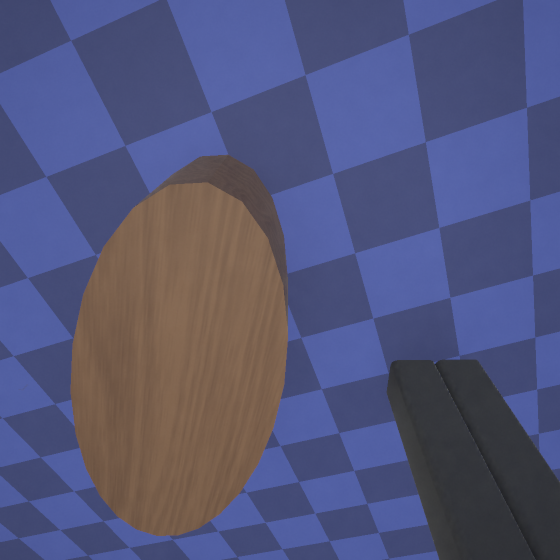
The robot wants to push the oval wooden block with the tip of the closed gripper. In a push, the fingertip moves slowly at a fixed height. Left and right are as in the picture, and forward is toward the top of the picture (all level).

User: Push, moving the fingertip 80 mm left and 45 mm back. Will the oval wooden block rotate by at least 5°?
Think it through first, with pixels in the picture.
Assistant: The push goes from (431, 377) to (190, 466).
In the picture, it goes mostly left.
The center of mass is at (187, 372). Projected to the push's height, it's at (190, 362).
The push's line passes below the center of mass.
Pushing left, below the center of mass, turns it clockwise.
Answer: Yes.
